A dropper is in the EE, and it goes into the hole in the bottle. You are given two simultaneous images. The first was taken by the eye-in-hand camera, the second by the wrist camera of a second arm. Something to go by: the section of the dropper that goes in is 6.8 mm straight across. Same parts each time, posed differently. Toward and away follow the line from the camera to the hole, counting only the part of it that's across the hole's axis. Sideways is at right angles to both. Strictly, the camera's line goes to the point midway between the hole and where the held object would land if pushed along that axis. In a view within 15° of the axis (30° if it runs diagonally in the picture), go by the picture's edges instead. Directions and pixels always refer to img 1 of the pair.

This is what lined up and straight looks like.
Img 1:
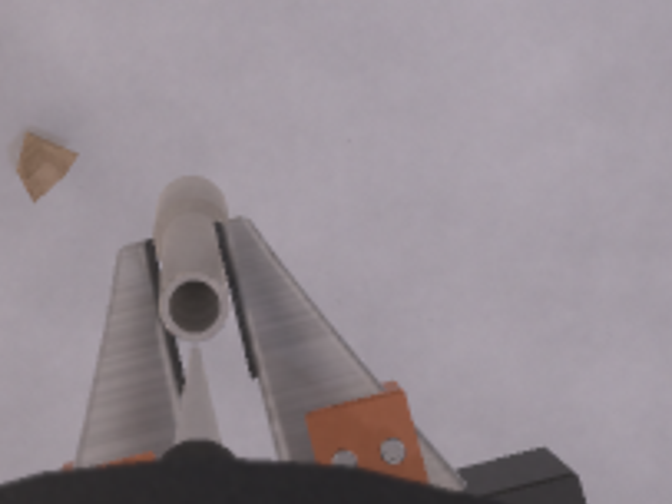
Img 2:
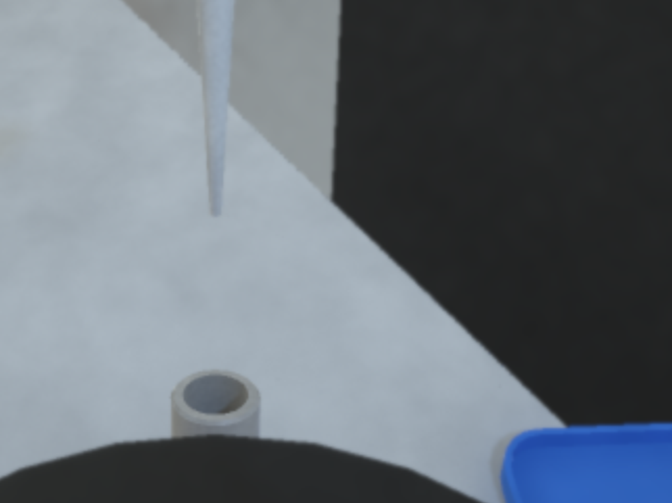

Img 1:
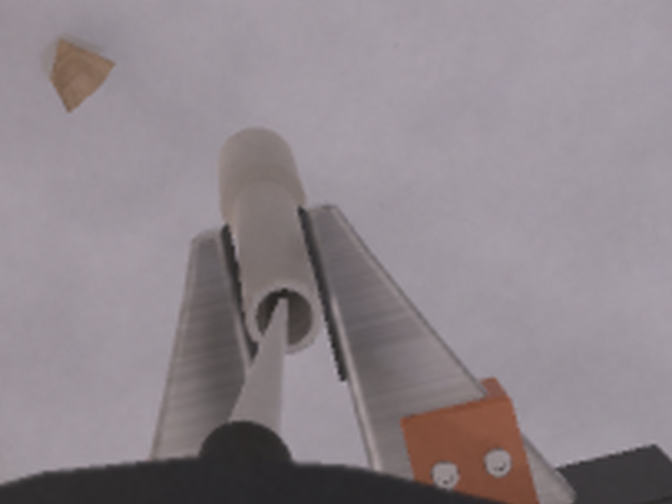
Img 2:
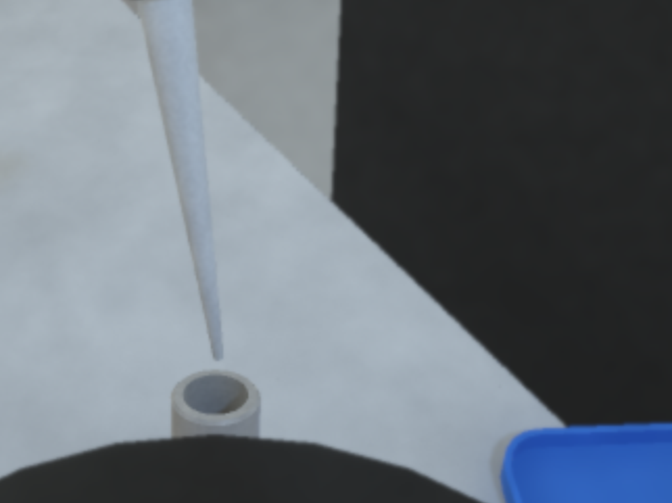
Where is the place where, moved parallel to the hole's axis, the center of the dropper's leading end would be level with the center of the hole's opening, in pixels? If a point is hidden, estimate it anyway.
[281, 295]
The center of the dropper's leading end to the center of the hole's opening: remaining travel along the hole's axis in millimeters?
2.9 mm

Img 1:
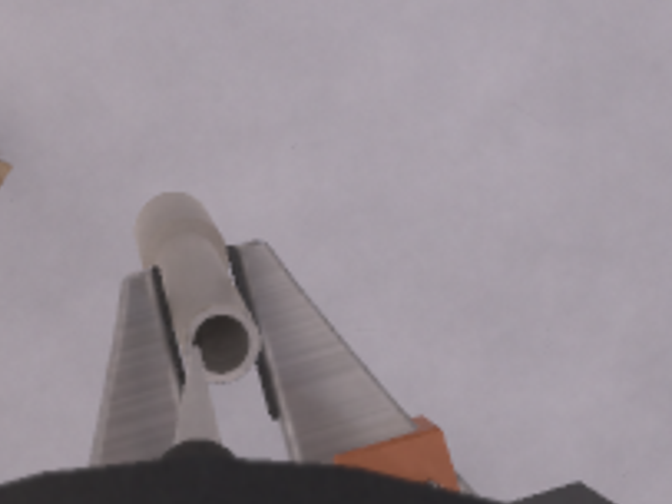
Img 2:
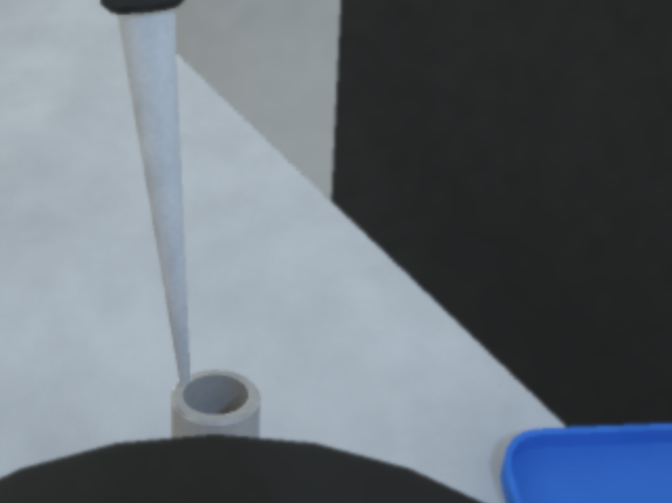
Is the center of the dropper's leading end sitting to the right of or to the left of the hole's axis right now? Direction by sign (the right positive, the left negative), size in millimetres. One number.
-3.7
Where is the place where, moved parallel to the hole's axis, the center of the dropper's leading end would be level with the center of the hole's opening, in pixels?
[194, 348]
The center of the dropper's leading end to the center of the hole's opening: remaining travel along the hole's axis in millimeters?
1.4 mm

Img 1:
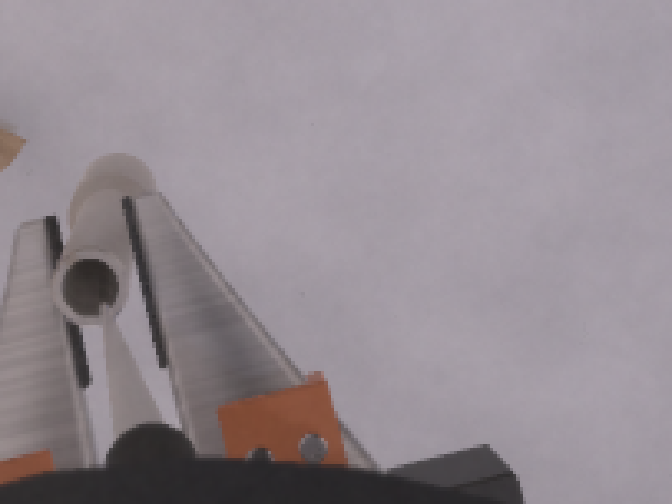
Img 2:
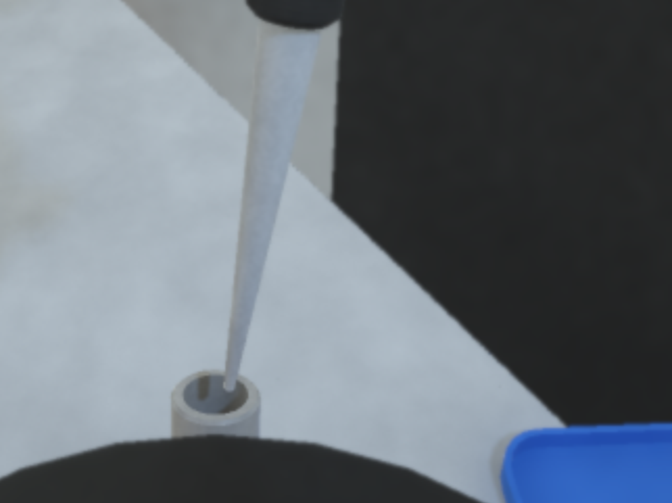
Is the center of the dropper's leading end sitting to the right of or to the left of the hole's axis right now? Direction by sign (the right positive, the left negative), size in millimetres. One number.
+2.2
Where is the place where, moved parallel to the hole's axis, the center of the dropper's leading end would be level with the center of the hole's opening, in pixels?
[105, 303]
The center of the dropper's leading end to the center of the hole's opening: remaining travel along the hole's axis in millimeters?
2.6 mm

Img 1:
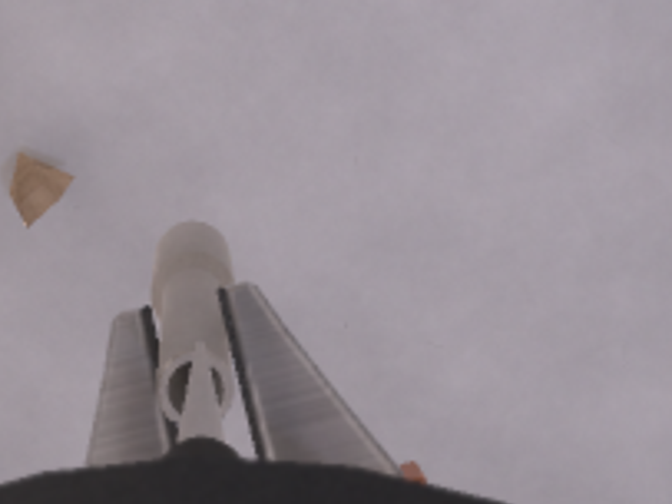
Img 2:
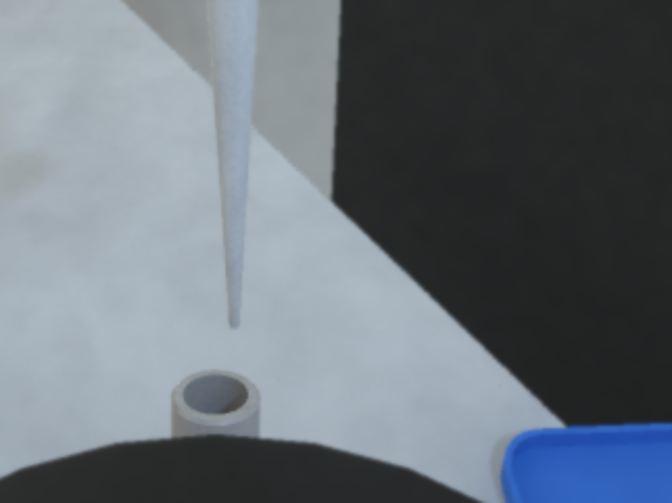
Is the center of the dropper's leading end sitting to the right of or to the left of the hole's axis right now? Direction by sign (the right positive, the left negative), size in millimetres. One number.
+0.9
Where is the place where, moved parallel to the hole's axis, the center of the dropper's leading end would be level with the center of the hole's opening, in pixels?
[200, 335]
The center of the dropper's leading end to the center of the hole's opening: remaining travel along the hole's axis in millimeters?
5.0 mm
